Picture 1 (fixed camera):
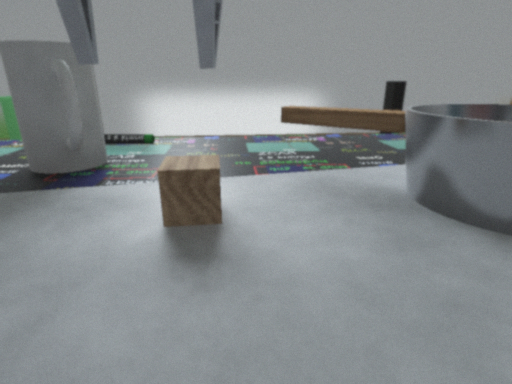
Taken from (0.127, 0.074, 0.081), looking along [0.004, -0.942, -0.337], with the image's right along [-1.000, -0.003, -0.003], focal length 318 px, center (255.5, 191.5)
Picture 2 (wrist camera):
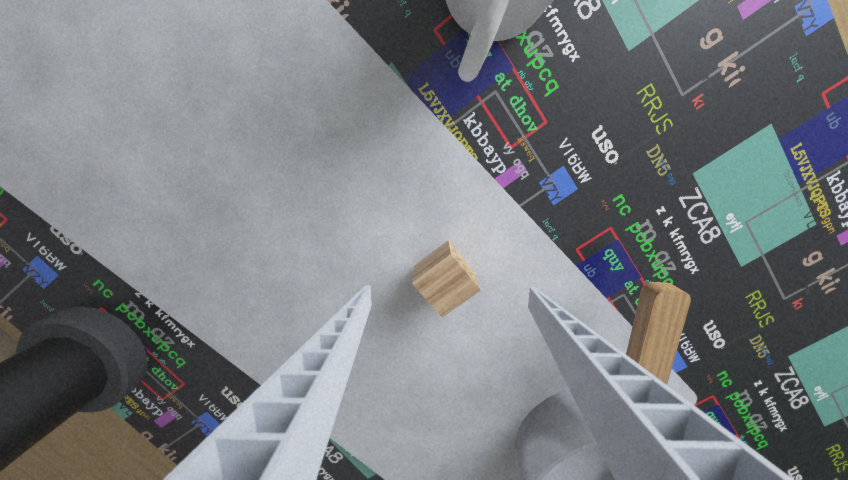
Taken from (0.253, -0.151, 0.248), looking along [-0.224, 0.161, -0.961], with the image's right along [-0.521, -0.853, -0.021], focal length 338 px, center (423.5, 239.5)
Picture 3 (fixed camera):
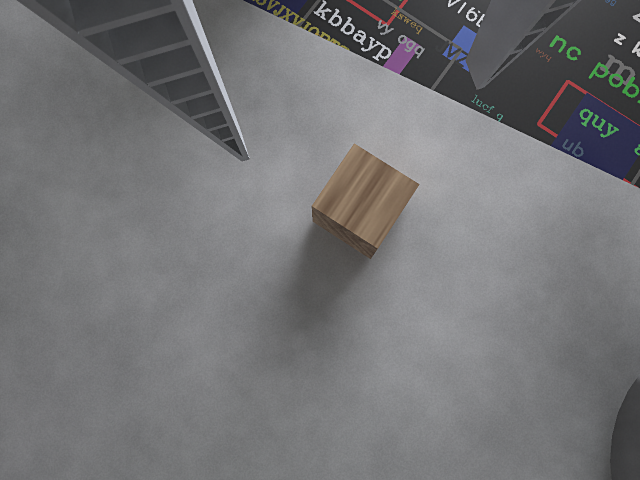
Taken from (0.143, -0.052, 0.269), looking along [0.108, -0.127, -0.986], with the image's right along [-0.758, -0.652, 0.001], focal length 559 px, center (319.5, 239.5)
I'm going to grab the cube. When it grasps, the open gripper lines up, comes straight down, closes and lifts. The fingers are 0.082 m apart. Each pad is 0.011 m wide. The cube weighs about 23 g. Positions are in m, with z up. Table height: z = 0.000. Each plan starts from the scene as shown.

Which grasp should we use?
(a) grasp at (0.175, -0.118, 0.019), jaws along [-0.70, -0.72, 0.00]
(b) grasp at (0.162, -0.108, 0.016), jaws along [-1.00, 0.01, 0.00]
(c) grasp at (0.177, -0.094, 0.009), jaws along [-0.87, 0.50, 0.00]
(b)

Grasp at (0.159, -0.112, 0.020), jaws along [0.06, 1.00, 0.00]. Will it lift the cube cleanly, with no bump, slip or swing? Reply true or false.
true

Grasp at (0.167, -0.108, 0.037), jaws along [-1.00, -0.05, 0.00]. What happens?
The fingers miss it, and close on air.

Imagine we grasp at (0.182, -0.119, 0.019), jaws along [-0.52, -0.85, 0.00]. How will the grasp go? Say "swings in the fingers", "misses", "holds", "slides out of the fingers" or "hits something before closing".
slides out of the fingers

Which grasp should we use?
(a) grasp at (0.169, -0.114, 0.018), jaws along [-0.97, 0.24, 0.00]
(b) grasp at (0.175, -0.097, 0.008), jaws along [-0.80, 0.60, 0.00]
(a)

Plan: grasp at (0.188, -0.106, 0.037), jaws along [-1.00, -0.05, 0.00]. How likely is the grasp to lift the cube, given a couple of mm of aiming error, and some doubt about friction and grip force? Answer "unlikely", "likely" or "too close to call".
unlikely

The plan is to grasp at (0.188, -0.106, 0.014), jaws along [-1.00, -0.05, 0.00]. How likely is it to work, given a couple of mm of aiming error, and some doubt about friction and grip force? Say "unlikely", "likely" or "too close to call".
too close to call

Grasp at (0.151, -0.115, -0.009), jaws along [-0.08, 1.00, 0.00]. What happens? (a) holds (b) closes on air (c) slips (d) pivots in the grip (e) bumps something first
e
